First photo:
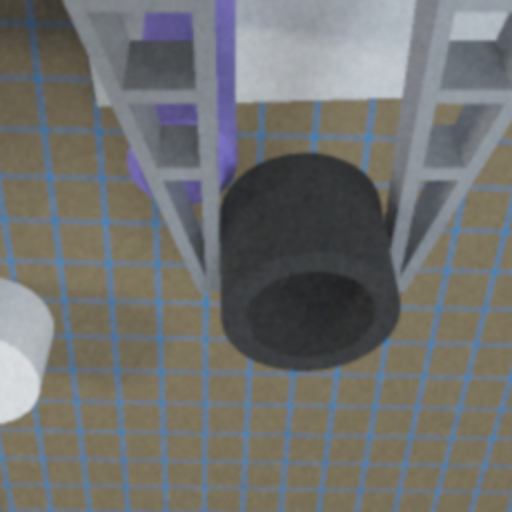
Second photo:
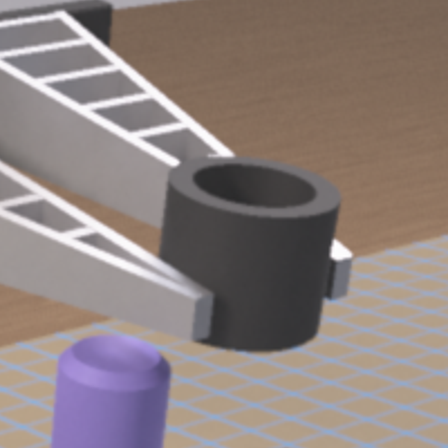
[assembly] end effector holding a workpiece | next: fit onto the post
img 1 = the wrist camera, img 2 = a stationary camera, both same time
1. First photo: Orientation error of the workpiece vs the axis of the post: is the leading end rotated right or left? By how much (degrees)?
1° left
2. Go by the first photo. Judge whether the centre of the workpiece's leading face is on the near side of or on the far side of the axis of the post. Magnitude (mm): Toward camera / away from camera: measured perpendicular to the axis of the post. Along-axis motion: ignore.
6.0 mm to the far side
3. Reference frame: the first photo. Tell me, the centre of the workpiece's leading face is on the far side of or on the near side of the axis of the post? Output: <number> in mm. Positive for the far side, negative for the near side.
6.0
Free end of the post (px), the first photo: [181, 172]
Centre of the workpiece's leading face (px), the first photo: [300, 215]
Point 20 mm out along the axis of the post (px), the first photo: [177, 260]
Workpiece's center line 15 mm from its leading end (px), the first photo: [307, 283]
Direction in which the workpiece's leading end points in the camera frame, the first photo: [-0.03, -0.75, 0.66]
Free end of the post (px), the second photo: [116, 353]
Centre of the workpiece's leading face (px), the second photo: [235, 318]
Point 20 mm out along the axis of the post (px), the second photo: [128, 231]
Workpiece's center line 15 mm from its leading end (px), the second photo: [248, 227]
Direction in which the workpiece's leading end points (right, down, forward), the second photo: [-0.11, 0.87, 0.49]
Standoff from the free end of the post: 4.1 mm
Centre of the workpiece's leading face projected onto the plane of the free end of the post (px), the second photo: [232, 342]
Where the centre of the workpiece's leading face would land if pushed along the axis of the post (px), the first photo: [298, 198]
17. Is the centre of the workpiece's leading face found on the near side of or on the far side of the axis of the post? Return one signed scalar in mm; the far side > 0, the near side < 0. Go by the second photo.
9.1
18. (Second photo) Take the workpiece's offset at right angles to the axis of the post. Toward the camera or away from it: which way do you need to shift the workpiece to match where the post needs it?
Toward
